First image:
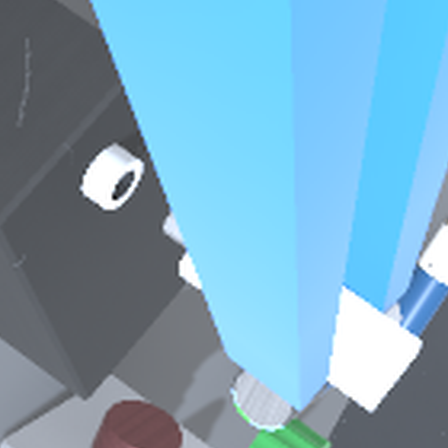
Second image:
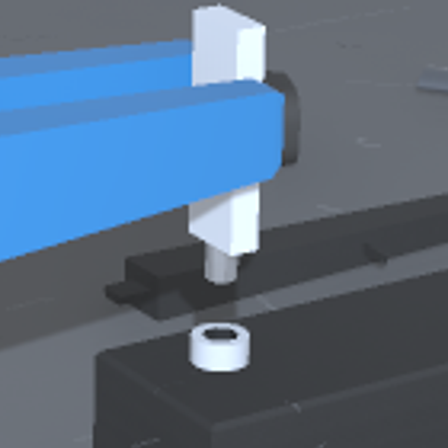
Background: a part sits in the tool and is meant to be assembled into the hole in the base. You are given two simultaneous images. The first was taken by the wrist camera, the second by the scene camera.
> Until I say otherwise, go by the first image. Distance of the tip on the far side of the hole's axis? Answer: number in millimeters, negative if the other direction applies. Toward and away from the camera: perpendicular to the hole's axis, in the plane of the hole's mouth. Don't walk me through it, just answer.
0.1

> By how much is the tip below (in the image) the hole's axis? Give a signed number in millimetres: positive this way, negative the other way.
-0.2

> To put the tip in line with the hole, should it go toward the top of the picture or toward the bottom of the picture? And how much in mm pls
0.2 mm down

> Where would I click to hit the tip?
(173, 218)

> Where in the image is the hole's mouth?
(123, 185)

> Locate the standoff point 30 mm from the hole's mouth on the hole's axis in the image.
(334, 335)

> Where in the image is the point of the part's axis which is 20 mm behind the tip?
(314, 318)

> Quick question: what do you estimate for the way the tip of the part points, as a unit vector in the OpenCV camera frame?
[-0.80, -0.58, 0.17]

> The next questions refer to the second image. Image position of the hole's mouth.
(220, 334)

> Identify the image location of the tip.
(221, 277)

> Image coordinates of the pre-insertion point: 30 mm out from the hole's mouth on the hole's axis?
(228, 88)

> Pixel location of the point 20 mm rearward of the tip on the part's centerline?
(226, 113)

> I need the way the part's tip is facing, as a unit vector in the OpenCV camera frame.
[-0.04, 0.93, 0.36]

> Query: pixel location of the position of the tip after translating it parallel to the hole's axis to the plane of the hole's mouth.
(219, 333)

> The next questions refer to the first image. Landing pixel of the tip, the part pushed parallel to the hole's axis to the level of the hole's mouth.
(124, 184)

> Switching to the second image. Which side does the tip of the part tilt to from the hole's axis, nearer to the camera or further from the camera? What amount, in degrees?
0°
